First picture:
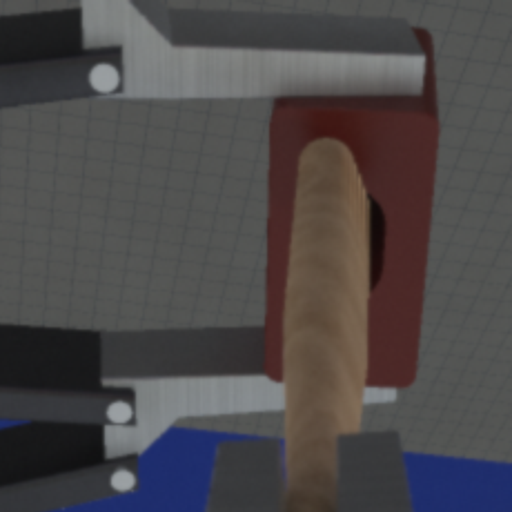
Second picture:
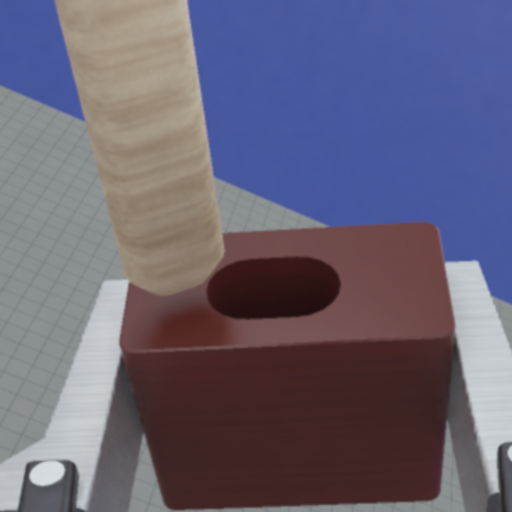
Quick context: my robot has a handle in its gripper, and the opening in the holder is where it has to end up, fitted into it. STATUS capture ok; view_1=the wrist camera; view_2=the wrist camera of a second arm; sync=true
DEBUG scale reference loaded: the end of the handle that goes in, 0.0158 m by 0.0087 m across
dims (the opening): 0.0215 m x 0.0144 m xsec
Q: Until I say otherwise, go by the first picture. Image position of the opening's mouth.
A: (342, 246)
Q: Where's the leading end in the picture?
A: (334, 174)
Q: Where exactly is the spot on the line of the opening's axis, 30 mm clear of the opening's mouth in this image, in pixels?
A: (338, 330)
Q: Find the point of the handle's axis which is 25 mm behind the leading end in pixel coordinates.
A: (330, 241)
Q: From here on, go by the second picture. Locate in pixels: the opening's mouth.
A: (273, 287)
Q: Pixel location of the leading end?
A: (178, 280)
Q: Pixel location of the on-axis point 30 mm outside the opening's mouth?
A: (256, 123)
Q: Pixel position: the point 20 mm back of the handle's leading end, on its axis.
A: (156, 172)
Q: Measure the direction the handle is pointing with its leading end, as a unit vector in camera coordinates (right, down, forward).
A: [0.09, 0.68, 0.73]
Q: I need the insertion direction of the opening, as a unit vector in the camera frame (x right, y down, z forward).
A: [0.08, 0.68, 0.73]
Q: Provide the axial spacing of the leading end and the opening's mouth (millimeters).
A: 4
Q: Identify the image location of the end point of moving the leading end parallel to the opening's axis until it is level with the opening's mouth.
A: (182, 300)
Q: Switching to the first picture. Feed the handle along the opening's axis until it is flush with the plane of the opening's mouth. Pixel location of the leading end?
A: (335, 164)
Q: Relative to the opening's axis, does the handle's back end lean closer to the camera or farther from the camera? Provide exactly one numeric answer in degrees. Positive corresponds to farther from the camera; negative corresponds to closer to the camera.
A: 0
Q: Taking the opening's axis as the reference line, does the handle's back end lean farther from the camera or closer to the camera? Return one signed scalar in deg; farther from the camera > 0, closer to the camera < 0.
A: 0
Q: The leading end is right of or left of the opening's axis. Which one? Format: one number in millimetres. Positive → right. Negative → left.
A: -2
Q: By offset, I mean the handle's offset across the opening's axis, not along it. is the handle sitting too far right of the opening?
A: no
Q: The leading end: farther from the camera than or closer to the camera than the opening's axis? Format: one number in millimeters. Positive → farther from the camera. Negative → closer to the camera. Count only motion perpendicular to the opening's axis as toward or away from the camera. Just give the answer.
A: -14
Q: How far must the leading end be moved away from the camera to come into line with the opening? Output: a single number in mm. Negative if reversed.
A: 14
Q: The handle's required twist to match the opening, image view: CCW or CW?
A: CW
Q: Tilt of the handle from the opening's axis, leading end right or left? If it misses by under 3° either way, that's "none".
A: none
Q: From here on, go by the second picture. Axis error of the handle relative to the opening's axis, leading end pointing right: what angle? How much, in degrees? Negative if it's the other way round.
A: 0
